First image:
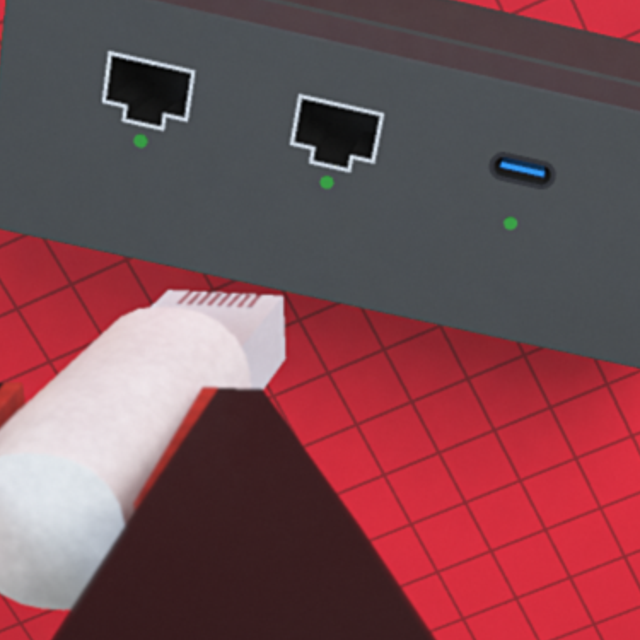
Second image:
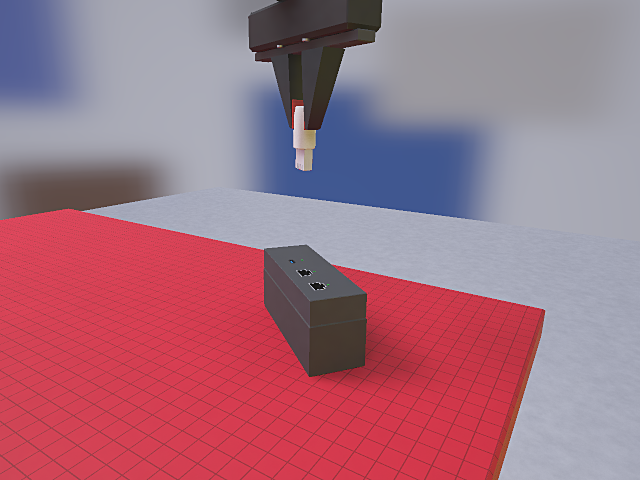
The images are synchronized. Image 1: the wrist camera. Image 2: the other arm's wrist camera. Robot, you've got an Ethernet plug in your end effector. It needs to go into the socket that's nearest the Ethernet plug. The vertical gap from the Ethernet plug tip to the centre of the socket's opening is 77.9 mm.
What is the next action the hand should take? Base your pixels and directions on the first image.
Tilt the Ethernet plug's rear end 5° to the right, pivoting on its tip. Twist it 12° clockwise, as seen from its rear end. Move the Ethernet plug 1 mm to the left. Then slide it straight in.
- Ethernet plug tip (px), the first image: [228, 323]
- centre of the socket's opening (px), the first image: [336, 129]
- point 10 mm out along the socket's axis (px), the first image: [326, 145]
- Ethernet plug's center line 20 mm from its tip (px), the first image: [157, 404]
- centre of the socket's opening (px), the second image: [303, 272]
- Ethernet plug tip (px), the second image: [303, 169]
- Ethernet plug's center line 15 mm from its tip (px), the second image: [304, 147]
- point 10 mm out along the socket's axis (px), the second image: [303, 260]
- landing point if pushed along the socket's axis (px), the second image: [303, 272]
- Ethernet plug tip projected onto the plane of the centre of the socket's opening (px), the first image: [345, 131]
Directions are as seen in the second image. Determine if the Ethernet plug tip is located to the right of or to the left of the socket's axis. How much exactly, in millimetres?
0 mm
